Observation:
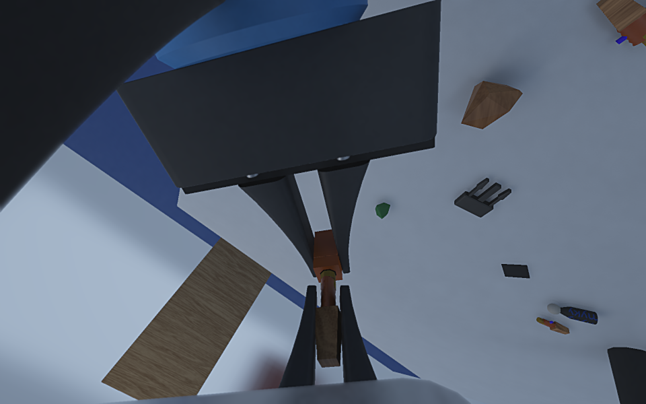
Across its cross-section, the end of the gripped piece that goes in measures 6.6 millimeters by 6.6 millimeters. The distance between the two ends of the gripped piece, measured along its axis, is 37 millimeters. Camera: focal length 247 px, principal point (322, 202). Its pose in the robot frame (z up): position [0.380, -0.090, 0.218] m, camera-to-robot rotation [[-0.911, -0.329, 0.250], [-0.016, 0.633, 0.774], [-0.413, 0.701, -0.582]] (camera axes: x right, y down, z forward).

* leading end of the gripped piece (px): (328, 274)
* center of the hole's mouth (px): (328, 274)
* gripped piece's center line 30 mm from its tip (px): (328, 343)
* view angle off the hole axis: 55°
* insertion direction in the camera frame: [0.01, -0.62, 0.78]
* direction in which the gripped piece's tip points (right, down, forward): [0.01, -0.62, 0.78]
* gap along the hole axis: 1.5 mm
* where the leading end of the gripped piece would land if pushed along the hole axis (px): (328, 271)
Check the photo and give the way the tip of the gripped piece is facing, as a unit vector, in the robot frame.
[0.39, 0.21, -0.90]
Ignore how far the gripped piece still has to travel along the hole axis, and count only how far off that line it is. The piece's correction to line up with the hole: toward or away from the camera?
Away
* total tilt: 0°
